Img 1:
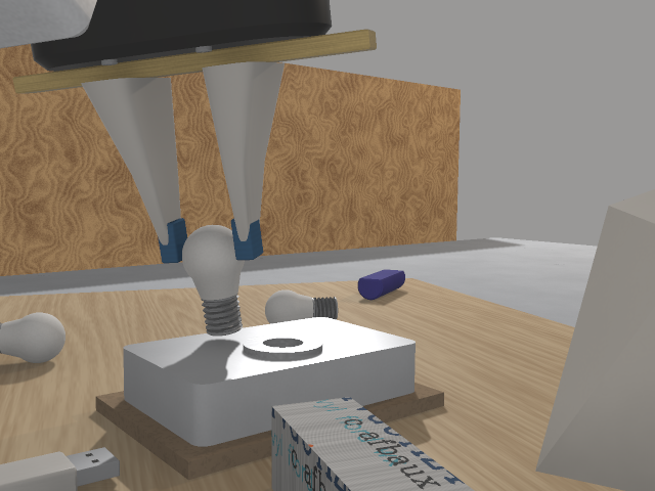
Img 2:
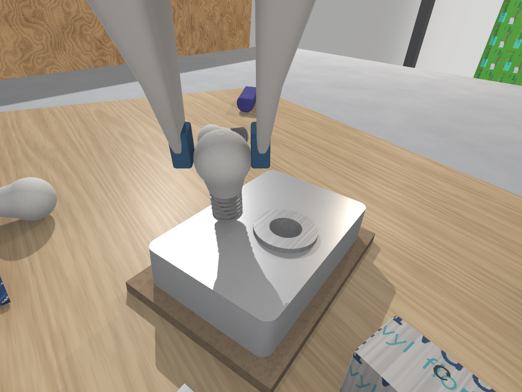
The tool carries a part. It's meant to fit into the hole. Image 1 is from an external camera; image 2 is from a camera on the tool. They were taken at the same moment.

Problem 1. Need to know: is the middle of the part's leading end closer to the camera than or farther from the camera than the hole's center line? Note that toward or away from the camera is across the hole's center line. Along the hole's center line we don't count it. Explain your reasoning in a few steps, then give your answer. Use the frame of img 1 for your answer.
Img 1: bottom at [224, 330], hole at [283, 342]
Img 2: bottom at [227, 212], hole at [285, 227]
Let g be the gap along the axis, d the offset away from img 1's camera, and s the offset to the right in img 1
s ≈ -21.1 mm
In img 1 it looks 4.8 mm out along the axis: 0.97 g + 0.23 d + 0.01 s = 4.8
In img 2 it looks -26.6 mm across the axis (right is positive): -0.53 d + 0.85 s = -26.6
Solving: g = 1.3 mm, d = 16.3 mm
So: farther
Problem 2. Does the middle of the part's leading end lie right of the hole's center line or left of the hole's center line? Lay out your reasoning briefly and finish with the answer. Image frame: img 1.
Bottom at [224, 330], hole at [283, 342]
Gap along the axis ≈ 1.2 mm
Pushed straight in, it lands at [224, 333]
Its miss has a component of 58.4 px left
Scale that way ≈ 2.77 px/mm
Offset = 58.4 / 2.77 = 21.1 mm
So: left
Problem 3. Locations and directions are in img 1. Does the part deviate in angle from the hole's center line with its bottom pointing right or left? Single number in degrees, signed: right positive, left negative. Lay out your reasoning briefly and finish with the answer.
Bottom at [224, 330]
30 mm back along its center line: [213, 252]
If it were straight, that would be at [224, 250]
The difference has a component of 10.8 px left
At about 2.76 px/mm, that's 10.8 / 2.76 = 3.9 mm
Its rear end leans asin(3.9 / 30) = 7° that way, so its bottom points right
So: 7
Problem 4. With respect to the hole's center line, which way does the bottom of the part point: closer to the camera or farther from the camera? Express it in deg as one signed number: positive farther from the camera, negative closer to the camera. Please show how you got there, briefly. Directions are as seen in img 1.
If it were straight, the part would be seen about 78° from end-on
It's seen about 72° from end-on
Its rear end leans 78 - 72 = 6° closer to the camera, so its bottom points farther from the camera
So: 6
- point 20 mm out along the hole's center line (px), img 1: [283, 286]
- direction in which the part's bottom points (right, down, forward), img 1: [0.11, 0.97, 0.21]
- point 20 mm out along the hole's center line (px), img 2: [291, 187]
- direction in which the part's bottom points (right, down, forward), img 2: [0.00, 0.77, 0.64]
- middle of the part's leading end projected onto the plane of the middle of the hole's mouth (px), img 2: [227, 214]
